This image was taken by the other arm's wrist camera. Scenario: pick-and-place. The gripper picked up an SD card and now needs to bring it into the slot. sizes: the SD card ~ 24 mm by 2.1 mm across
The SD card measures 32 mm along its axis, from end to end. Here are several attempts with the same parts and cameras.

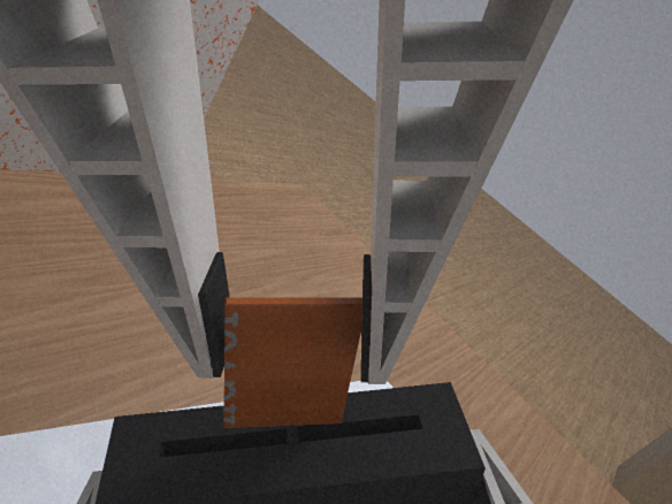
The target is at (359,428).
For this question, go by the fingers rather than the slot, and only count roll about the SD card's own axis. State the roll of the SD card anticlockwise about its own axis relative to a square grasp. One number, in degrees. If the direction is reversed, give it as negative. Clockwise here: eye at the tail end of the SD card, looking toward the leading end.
12
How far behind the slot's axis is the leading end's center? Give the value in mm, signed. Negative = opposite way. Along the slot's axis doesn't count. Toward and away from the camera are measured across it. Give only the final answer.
0.6
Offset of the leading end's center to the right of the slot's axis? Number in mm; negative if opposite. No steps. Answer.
-15.7
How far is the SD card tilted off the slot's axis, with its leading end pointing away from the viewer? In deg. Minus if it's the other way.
-2

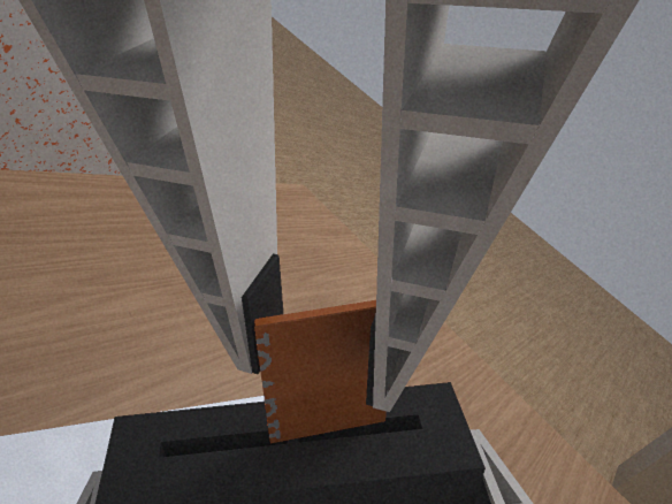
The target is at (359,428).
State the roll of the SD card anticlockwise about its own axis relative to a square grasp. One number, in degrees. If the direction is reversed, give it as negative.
32
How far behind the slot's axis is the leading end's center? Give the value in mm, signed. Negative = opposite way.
-0.5
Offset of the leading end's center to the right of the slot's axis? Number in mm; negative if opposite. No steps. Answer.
-6.6
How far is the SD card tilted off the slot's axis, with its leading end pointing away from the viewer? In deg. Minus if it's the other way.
-1

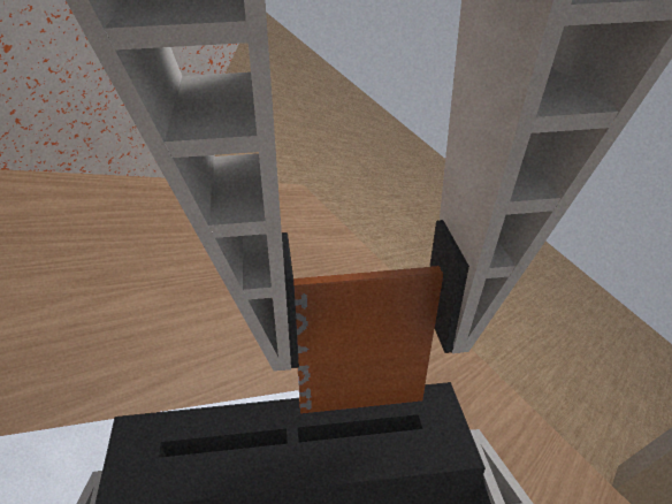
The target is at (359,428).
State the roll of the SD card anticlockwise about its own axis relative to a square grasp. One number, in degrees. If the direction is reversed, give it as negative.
0
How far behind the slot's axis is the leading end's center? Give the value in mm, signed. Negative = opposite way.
0.0
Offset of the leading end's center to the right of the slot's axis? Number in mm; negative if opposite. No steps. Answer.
0.0
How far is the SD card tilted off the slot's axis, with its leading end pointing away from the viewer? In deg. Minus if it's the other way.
0

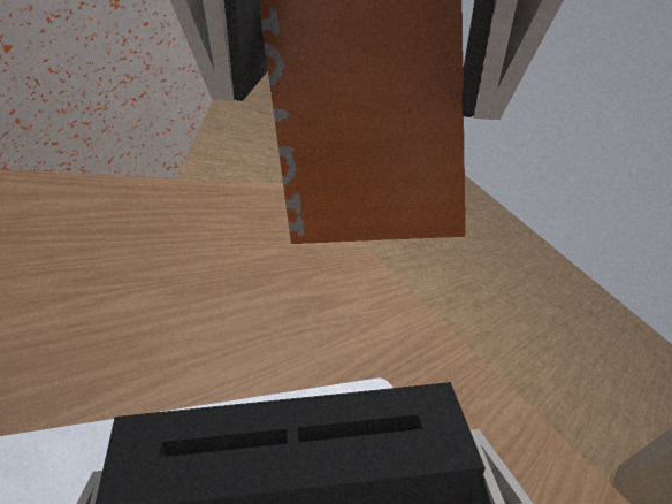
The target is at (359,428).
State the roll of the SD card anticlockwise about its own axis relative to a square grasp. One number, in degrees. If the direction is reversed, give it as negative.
-2
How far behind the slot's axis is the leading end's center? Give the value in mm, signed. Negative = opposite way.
-4.8
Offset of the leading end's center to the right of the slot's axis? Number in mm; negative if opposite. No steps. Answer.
0.9
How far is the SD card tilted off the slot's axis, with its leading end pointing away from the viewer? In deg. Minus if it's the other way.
-18

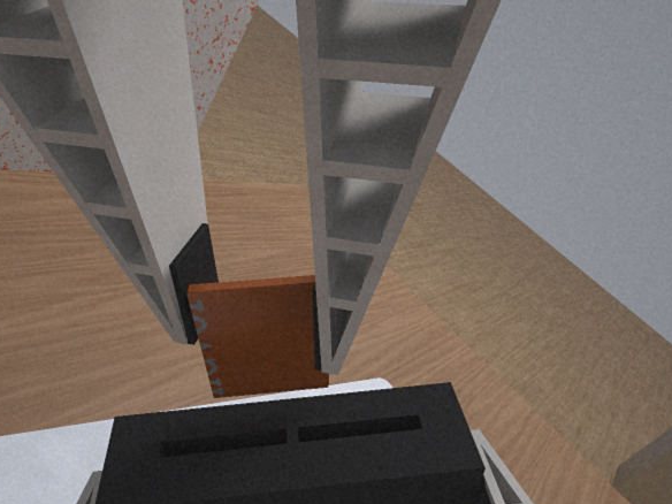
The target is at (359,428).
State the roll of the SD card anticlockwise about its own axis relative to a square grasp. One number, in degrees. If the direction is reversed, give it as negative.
22
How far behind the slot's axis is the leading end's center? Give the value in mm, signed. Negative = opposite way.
7.1
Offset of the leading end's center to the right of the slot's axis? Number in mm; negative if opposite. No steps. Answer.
-18.1
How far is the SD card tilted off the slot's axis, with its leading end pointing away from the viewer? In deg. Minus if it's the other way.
7
